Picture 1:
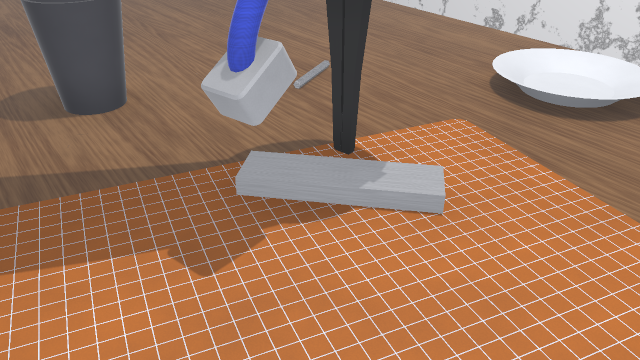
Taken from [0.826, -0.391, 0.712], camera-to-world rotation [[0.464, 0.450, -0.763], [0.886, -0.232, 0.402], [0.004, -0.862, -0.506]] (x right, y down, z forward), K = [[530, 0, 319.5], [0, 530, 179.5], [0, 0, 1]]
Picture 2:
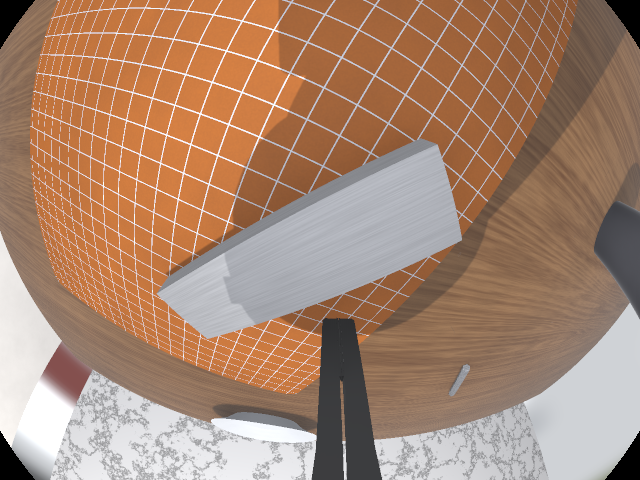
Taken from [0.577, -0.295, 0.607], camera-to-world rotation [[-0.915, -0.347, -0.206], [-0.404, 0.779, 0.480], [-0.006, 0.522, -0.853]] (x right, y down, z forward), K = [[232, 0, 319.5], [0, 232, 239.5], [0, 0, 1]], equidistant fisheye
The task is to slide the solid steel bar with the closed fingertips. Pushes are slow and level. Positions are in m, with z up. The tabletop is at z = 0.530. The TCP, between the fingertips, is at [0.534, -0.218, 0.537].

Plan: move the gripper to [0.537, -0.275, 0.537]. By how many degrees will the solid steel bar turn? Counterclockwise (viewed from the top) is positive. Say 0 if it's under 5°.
16

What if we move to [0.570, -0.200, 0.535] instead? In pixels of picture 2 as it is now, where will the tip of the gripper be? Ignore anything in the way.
[256, 317]

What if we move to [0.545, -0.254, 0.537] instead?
[355, 257]
